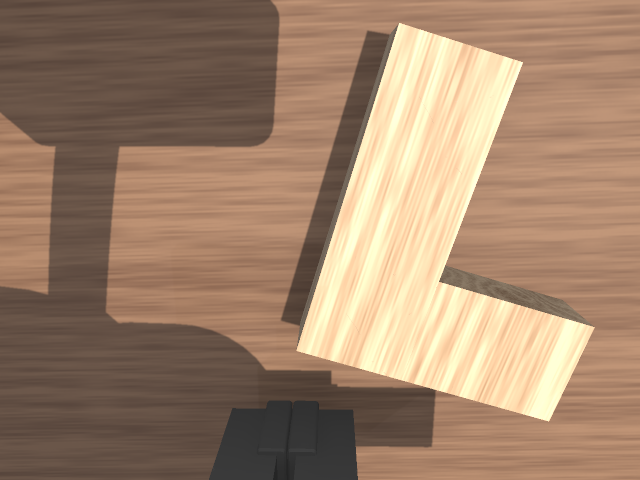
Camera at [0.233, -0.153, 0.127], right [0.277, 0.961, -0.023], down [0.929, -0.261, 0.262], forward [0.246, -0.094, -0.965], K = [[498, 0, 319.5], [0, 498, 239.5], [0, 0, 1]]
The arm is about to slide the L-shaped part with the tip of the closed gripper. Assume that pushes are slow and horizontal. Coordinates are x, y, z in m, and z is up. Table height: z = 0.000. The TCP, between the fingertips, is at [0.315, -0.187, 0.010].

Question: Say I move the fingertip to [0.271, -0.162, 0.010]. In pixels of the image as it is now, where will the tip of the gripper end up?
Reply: [339, 266]

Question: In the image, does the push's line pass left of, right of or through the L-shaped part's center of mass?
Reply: Left of it

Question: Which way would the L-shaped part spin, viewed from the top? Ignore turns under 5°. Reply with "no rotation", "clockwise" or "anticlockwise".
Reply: clockwise
